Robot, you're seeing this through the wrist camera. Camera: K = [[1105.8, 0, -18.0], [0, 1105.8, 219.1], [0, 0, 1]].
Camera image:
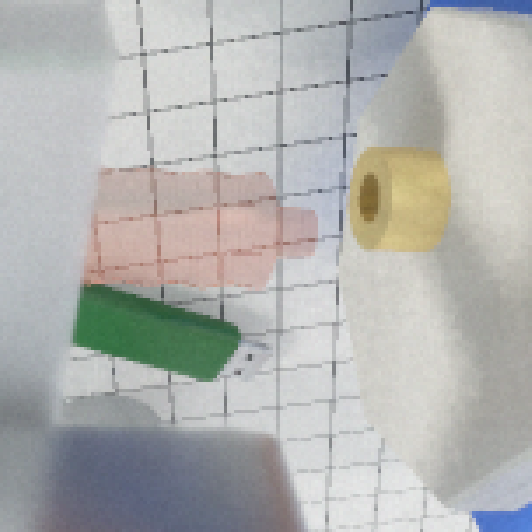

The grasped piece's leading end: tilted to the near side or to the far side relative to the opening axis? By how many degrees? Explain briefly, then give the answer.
If it were straight, the grasped piece would be seen about 70° from end-on
It's seen about 70° from end-on
Its tail end leans 70 - 70 = 0°
=> 0°

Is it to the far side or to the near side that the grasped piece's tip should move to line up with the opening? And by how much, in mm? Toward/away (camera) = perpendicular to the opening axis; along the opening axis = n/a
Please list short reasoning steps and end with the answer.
Leading end at [310, 232], opening at [369, 198]
Gap along the axis ≈ 9.0 mm
Pushed straight in, it lands at [388, 235]
Its miss has a component of 20.9 px to the near side
Scale that way ≈ 3.76 px/mm
Offset = 20.9 / 3.76 = 5.6 mm
=> far side, 5.6 mm

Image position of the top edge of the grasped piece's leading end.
[311, 207]

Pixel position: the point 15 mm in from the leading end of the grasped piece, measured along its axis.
[176, 227]

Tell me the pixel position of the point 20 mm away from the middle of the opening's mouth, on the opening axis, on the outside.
[200, 191]

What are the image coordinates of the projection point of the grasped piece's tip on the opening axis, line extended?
[294, 195]
